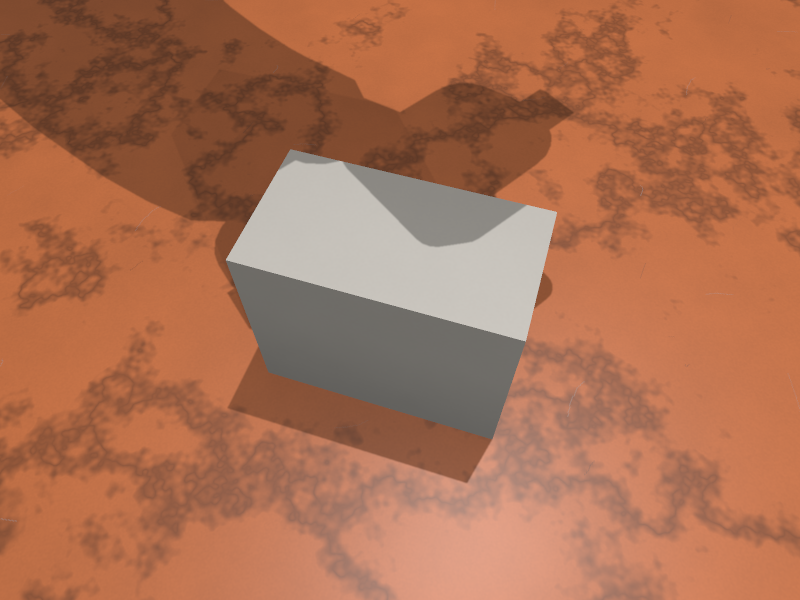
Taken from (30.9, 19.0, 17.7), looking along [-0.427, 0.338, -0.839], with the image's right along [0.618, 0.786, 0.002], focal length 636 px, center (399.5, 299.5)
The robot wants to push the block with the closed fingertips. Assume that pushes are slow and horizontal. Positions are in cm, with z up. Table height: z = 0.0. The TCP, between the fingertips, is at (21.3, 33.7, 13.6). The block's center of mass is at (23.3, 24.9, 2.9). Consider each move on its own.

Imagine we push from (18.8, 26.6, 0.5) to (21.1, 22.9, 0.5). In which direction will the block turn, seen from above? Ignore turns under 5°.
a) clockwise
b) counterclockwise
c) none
b

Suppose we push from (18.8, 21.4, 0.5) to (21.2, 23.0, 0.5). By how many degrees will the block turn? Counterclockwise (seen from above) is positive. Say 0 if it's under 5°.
0
